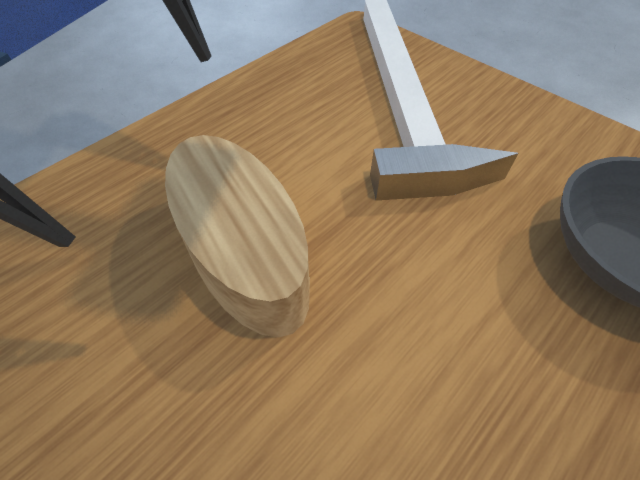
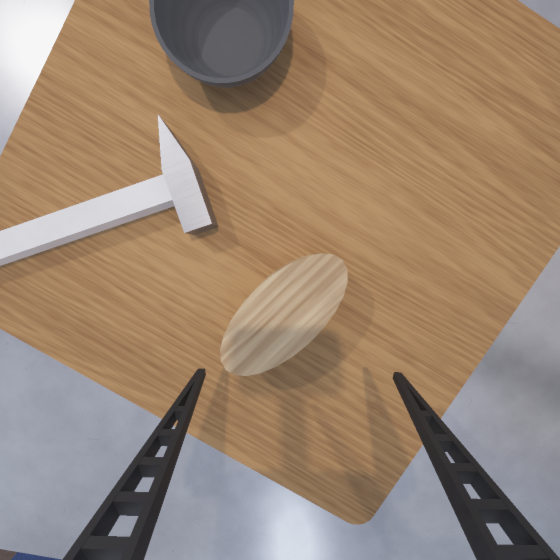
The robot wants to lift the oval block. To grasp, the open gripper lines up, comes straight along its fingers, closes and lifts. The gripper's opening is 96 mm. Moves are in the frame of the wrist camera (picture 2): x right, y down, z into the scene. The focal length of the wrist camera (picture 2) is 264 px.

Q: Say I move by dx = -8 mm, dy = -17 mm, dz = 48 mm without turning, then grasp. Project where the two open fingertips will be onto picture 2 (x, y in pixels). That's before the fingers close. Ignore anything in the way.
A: (213, 322) and (351, 325)

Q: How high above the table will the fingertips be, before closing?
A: 31 mm

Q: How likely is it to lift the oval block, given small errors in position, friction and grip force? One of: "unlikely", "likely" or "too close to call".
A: too close to call
